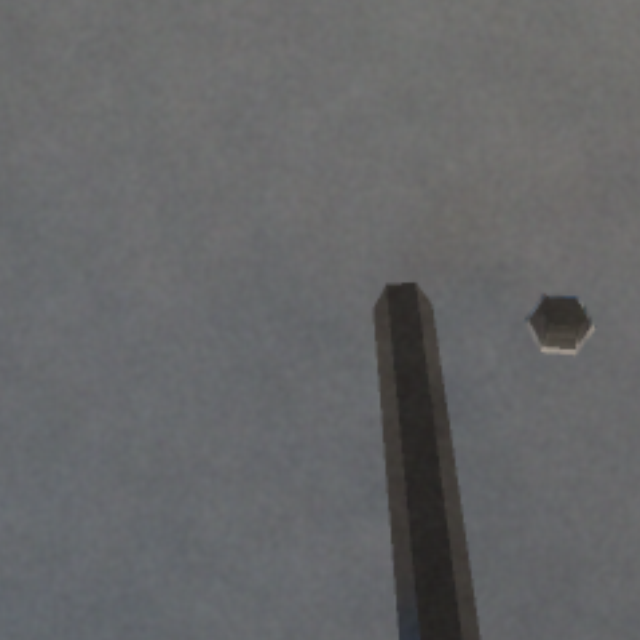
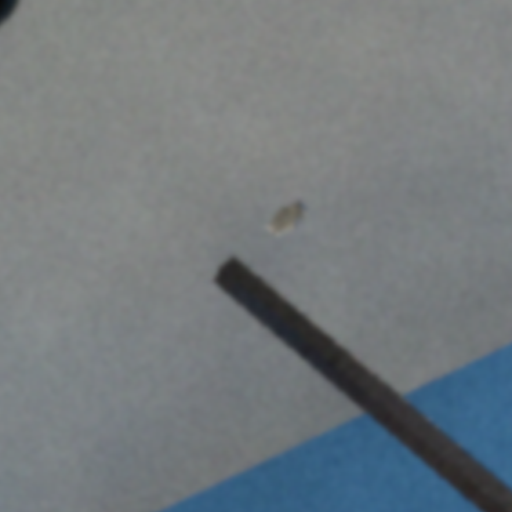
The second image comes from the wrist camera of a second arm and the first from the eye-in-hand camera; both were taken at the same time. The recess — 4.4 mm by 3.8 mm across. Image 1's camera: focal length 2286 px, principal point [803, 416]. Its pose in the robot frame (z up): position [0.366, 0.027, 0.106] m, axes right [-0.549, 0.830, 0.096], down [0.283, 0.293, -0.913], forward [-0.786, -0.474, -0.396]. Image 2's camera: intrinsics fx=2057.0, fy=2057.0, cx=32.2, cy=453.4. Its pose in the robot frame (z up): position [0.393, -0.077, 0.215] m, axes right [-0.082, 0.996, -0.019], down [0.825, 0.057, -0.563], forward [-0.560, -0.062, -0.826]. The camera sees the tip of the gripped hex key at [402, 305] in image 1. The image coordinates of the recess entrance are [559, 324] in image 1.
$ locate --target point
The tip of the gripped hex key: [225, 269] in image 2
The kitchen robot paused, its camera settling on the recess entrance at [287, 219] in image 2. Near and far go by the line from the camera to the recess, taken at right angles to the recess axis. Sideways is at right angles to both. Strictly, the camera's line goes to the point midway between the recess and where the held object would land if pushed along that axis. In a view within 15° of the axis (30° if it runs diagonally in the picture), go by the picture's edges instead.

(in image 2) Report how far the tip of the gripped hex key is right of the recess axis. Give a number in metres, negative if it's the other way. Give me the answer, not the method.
-0.0083

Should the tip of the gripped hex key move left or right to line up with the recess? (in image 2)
Right

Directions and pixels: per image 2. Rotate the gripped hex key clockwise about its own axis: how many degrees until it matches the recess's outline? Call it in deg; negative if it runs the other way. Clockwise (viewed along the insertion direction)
5

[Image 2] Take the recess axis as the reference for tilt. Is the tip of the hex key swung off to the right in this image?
No.

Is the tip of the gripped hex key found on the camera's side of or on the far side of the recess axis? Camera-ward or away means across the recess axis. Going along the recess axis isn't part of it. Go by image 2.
Camera's side

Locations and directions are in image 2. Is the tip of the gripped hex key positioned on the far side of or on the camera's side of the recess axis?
Camera's side
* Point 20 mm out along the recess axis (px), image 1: [526, 441]
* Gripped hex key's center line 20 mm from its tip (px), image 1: [416, 426]
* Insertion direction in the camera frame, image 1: [0.00, -0.40, 0.92]
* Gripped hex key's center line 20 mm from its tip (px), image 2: [363, 387]
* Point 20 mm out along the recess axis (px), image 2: [394, 349]
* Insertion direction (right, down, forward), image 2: [-0.48, -0.72, 0.50]
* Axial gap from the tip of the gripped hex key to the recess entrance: 0.0040 m
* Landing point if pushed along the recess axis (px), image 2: [205, 244]
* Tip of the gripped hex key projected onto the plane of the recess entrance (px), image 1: [412, 285]

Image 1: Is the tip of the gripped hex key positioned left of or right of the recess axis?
Left

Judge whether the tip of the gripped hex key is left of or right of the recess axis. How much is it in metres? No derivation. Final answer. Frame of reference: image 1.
0.0105 m left
